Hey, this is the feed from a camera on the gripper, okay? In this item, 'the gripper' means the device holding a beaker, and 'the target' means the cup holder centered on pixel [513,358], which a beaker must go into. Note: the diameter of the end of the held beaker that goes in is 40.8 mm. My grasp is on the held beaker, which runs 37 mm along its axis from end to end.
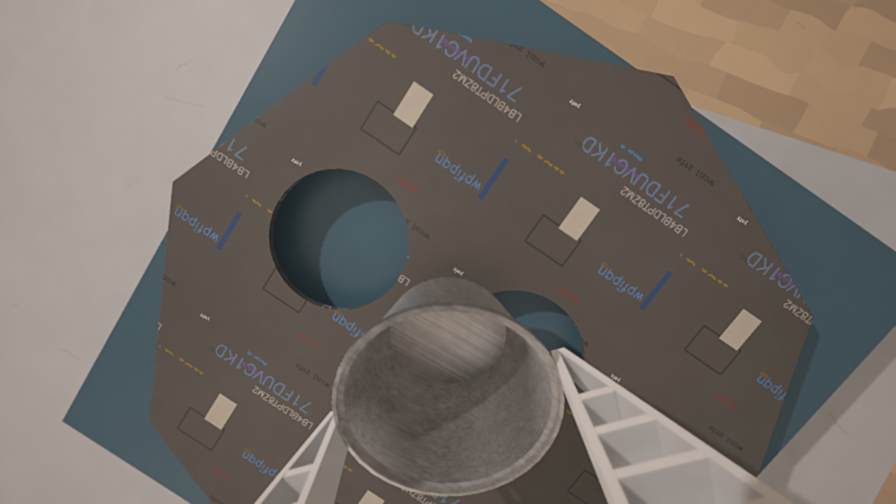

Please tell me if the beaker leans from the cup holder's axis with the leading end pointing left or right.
left
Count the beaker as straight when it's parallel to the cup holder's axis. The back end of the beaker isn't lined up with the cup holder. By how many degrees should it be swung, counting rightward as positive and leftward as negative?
-3°
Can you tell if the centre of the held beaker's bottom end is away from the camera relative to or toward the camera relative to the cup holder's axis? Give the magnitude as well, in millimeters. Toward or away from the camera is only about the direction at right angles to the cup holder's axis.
toward, 16 mm
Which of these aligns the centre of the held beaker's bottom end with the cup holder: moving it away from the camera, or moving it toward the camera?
away
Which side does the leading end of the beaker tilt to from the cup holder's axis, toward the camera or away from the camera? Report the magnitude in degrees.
toward, 12 degrees
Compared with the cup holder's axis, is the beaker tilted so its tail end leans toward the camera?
no
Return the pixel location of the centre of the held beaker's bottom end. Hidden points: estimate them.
[448, 333]
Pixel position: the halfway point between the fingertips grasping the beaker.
[448, 391]
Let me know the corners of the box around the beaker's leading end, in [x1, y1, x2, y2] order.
[387, 277, 508, 383]
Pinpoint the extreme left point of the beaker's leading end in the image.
[387, 337]
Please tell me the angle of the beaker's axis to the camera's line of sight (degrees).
31 degrees
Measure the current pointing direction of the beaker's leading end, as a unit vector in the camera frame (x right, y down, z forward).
[0.00, -0.34, 0.94]
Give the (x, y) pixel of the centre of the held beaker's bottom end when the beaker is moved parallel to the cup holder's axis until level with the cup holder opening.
[450, 320]
